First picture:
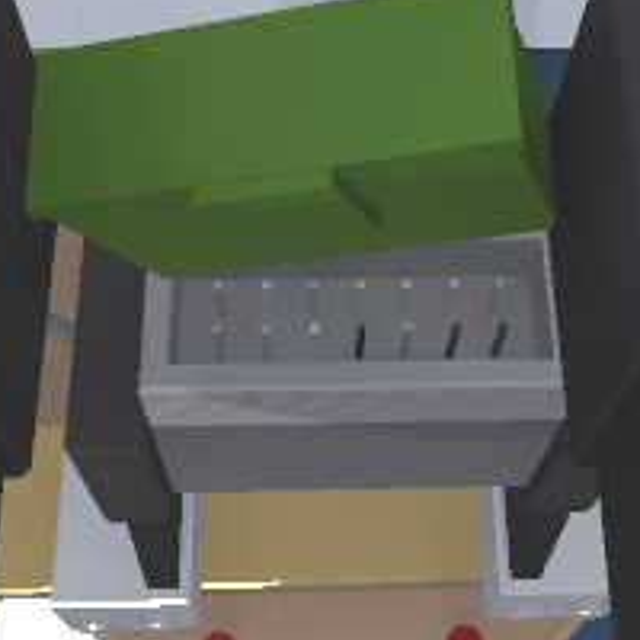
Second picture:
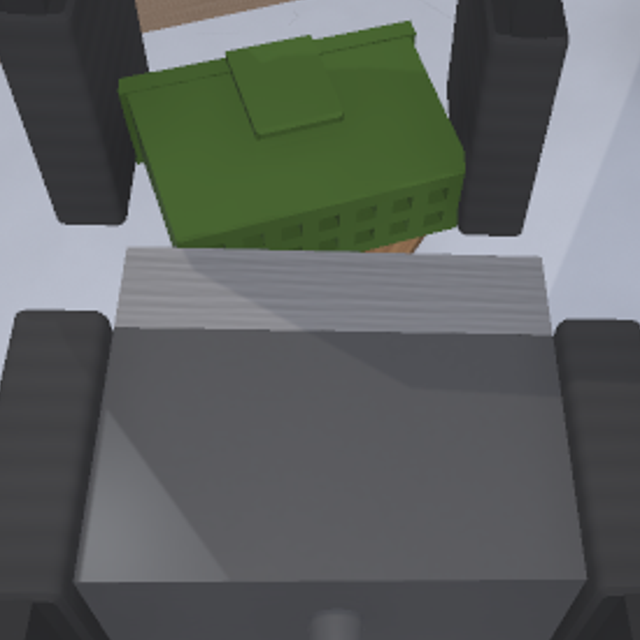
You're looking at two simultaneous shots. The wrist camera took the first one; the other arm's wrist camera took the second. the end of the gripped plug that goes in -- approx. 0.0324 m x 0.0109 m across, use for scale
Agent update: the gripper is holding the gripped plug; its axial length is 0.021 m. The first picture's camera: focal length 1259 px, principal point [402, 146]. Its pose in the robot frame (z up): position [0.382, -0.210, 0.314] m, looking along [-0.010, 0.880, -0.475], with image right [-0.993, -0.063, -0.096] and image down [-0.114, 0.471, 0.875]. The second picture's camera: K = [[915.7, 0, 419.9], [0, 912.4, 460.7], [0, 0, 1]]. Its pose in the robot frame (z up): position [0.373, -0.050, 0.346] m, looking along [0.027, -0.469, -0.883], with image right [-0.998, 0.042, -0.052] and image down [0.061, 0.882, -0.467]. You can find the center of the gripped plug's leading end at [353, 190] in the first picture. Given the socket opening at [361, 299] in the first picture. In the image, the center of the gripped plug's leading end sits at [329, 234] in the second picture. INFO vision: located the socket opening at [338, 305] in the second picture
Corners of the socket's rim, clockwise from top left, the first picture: [174, 240], [542, 238], [554, 359], [167, 364]
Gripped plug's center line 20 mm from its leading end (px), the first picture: [262, 100]
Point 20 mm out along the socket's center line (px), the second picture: [339, 163]
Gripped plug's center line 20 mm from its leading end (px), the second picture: [273, 94]
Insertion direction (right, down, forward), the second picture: [0.04, 0.87, -0.50]
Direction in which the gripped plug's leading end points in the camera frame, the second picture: [0.35, 0.89, -0.29]
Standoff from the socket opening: 13.1 mm
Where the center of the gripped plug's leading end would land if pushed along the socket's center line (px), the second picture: [327, 329]
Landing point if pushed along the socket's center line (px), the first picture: [348, 259]
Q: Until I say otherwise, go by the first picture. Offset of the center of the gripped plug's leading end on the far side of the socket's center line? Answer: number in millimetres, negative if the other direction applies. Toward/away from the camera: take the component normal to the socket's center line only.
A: 3.7
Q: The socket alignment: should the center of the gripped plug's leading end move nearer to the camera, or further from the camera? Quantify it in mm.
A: Nearer, 3.7 mm
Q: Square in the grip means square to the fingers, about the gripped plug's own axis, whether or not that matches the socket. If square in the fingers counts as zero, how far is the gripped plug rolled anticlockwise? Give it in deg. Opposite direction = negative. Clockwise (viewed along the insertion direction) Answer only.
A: 2
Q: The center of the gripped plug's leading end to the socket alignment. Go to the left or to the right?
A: Right
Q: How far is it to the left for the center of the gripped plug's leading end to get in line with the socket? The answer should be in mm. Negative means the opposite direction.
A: -1.4
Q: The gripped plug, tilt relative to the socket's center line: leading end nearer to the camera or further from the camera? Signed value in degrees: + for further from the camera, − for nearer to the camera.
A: 12
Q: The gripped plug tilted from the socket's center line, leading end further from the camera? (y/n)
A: Yes
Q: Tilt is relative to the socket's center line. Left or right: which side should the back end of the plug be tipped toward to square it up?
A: Right
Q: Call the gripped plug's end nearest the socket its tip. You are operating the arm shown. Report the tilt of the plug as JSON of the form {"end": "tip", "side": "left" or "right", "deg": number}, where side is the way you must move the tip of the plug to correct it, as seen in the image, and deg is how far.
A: {"end": "tip", "side": "left", "deg": 18}
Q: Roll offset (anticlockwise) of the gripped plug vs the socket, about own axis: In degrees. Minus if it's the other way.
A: 0
